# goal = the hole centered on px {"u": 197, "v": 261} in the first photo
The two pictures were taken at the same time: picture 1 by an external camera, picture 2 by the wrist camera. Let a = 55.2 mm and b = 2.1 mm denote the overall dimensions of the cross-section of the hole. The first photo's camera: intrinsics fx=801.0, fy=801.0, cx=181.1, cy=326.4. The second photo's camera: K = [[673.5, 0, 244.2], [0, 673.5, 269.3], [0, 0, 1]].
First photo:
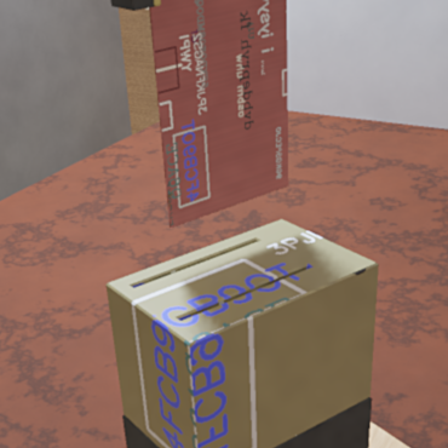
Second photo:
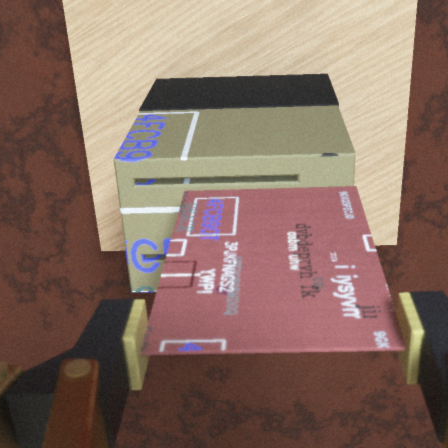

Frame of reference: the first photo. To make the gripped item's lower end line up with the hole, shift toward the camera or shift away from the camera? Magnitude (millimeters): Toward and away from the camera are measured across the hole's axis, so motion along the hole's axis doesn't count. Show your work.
The first photo: tip at (231, 206), hole at (197, 261)
The second photo: tip at (269, 189), hole at (215, 181)
Let g be the gap along the axis, d the offset away from the first photo's camera, and s the offset to the right in the first photo
s ≈ 13.3 mm
In the first photo it looks 19.3 mm out along the axis: 0.89 g + 0.45 d - 0.01 s = 19.3
In the second photo it looks -0.1 mm out along the axis: 0.37 g - 0.85 d + 0.37 s = -0.1
Solving: g = 15.4 mm, d = 12.6 mm
Answer: 12.6 mm toward

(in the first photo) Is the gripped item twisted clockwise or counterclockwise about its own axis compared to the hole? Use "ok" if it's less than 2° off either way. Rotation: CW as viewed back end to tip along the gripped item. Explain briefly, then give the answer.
Across its tip, its midline runs from (173, 227) to (284, 187)
Matched to the hole, that would run from (173, 226) to (285, 187)
So it's rolled about 0°
Answer: ok

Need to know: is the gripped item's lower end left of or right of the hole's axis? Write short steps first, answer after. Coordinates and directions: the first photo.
Tip at (231, 206), hole at (197, 261)
Gap along the axis ≈ 15.3 mm
Pushed straight in, it lands at (233, 244)
Its miss has a component of 36.1 px right
Scale that way ≈ 2.71 px/mm
Offset = 36.1 / 2.71 = 13.3 mm
Answer: Right
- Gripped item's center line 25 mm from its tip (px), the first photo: (228, 139)
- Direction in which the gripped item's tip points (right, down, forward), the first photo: [0.08, 0.85, 0.52]
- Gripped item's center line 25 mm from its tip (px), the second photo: (270, 223)
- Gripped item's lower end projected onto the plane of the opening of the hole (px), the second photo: (269, 171)

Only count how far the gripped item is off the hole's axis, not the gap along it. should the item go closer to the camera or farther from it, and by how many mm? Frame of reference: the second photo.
farther from the camera, 4.5 mm

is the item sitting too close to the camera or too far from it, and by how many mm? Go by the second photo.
too close to the camera, 4.5 mm

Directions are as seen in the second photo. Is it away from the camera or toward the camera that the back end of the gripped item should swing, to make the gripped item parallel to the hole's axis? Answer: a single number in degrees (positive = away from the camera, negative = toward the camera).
0
